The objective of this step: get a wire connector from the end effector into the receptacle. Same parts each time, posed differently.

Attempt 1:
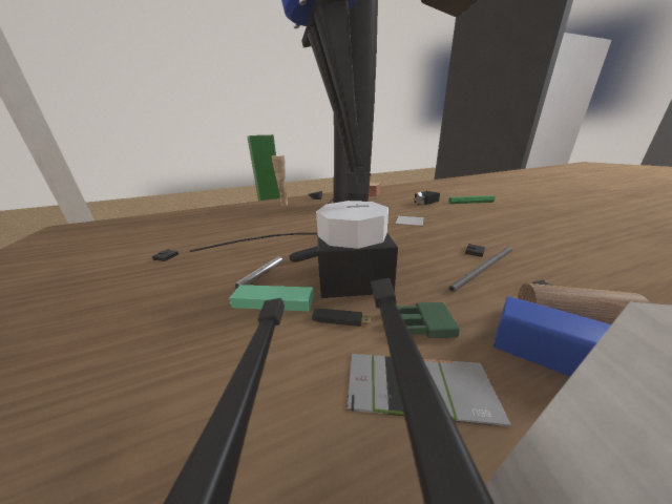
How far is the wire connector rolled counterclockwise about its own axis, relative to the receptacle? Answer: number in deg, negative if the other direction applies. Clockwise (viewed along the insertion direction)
-5.8

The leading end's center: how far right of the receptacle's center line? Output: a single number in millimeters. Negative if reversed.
-0.5

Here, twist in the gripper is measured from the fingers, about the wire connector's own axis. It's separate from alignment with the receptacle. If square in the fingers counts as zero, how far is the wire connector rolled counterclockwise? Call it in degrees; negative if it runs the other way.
-17.3

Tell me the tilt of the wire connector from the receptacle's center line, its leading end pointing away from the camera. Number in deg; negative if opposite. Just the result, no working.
-3.9

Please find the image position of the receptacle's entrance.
(357, 206)

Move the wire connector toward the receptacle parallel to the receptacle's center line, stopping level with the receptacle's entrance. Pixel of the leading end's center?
(357, 205)

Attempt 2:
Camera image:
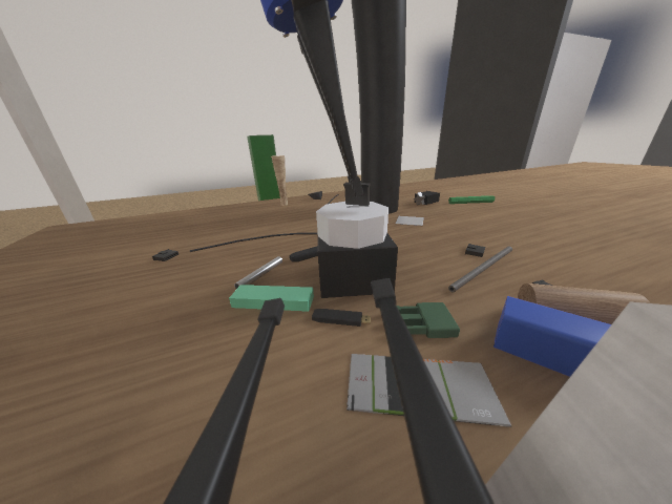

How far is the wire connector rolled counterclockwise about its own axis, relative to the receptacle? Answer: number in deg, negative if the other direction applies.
-30.0

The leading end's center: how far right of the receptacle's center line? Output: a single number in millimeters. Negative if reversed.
-0.3

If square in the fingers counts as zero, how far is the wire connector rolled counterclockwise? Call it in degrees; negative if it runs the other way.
-30.3

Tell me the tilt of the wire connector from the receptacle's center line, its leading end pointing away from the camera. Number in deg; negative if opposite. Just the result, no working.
4.8

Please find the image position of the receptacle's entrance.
(357, 206)

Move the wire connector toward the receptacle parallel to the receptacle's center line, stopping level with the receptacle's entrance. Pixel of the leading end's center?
(357, 210)

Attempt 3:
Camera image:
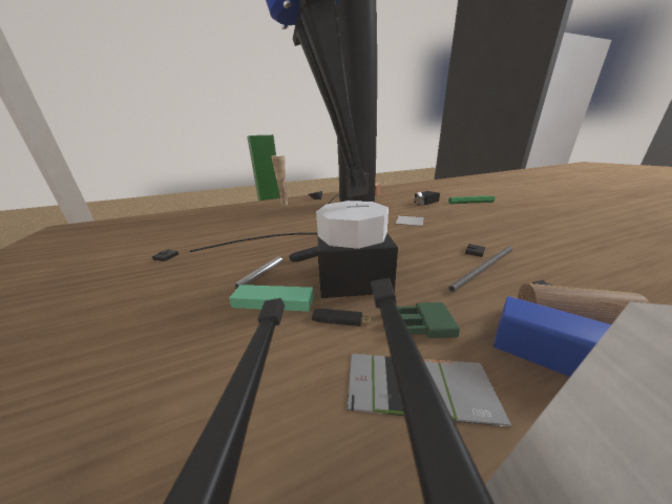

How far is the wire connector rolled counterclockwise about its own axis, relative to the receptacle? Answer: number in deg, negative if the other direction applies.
29.2

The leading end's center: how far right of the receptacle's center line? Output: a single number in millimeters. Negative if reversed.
-0.1

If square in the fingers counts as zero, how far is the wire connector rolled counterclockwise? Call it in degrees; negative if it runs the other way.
19.7

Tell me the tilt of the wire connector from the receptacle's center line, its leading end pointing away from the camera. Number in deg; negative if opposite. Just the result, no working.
0.0

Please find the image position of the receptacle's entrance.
(357, 206)

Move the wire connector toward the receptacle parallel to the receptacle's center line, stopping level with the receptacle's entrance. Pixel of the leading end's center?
(357, 206)

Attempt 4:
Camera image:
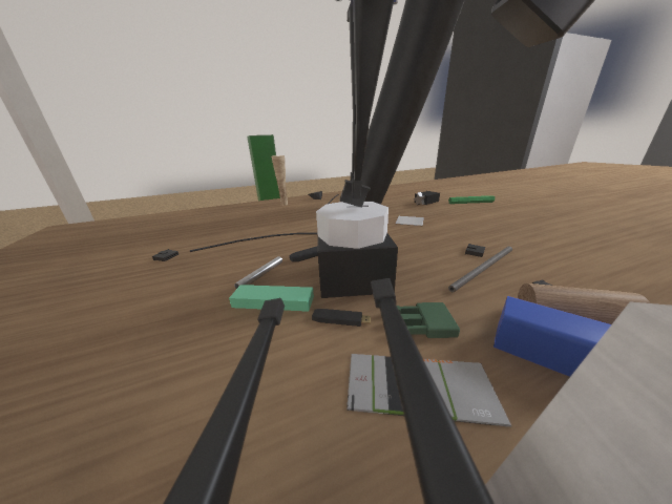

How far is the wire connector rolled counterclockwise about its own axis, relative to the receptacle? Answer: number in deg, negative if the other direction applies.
0.0

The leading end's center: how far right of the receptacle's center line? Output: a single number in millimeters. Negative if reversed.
-6.6

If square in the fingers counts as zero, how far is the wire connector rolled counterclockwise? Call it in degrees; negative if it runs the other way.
0.0

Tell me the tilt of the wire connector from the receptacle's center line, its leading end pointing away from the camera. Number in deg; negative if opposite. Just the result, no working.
6.5

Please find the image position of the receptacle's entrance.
(357, 206)

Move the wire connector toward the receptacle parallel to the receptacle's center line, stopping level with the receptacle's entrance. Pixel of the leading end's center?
(350, 210)

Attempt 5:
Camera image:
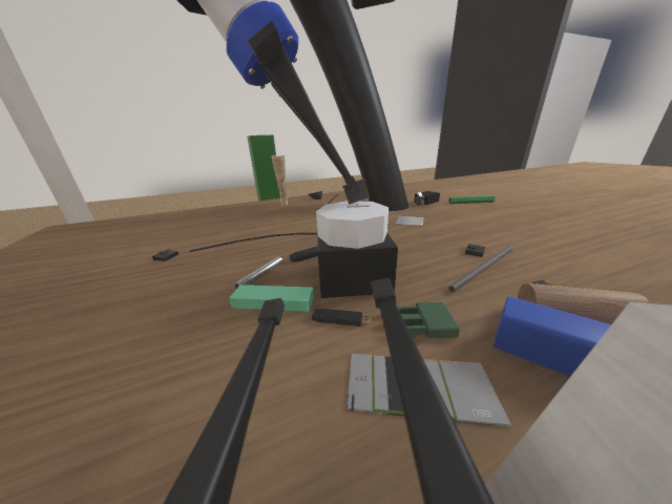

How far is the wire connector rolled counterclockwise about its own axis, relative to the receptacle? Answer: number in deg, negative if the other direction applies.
-0.2

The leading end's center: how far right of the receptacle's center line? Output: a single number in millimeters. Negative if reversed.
1.1

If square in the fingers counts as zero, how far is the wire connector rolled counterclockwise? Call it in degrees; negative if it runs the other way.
-0.4

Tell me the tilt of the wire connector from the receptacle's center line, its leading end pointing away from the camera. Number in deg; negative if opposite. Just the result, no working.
-5.9

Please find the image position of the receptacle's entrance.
(357, 206)

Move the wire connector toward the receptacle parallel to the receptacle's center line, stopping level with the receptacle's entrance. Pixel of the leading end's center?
(359, 204)

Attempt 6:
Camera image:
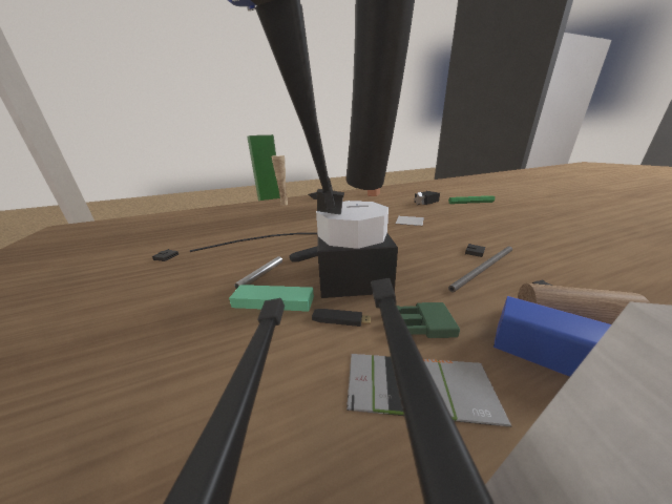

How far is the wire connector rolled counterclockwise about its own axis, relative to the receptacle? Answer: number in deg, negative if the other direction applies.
-12.9

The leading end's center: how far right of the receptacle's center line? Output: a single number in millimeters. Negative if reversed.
-25.9

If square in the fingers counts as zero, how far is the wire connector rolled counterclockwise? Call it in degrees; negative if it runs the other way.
-12.9

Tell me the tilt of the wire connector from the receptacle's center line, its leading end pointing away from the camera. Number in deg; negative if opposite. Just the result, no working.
13.2

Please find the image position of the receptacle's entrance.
(357, 206)

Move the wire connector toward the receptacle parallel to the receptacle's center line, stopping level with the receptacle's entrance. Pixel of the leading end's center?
(329, 214)

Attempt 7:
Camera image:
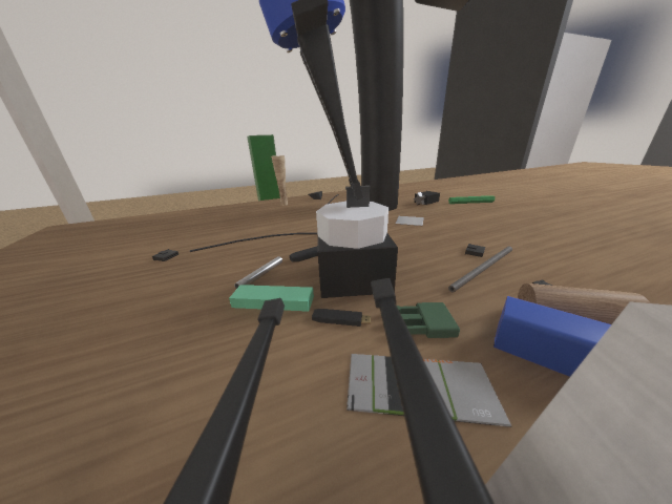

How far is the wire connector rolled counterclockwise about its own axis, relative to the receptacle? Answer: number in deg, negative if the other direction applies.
0.0

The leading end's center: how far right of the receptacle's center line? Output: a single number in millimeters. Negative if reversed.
0.0

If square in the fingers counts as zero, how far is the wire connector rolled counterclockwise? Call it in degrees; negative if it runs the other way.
0.0

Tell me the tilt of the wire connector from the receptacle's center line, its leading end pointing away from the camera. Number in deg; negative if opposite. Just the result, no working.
0.0

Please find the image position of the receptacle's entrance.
(357, 206)

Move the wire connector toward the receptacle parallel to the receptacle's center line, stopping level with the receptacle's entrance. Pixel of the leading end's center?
(357, 206)

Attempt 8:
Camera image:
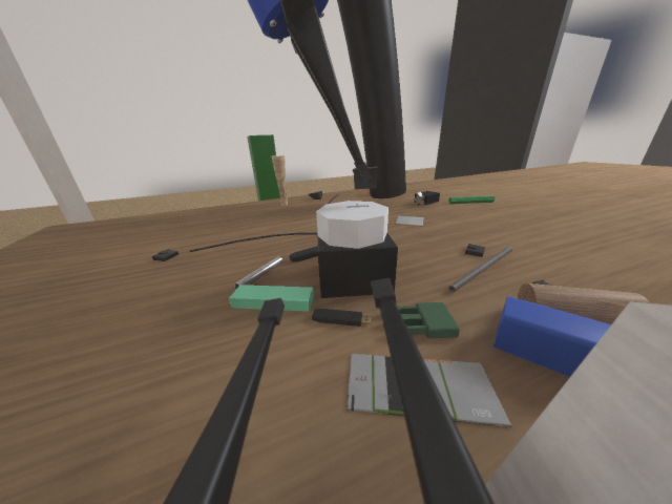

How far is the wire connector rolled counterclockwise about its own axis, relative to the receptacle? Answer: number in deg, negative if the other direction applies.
-11.2

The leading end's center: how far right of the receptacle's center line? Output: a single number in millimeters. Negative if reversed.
7.2

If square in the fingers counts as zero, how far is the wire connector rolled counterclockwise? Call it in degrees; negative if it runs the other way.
-11.4

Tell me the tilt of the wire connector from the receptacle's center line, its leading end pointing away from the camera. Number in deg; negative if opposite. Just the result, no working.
4.8

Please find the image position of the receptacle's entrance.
(357, 206)

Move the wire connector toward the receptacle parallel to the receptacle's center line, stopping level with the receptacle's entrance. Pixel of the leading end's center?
(365, 204)
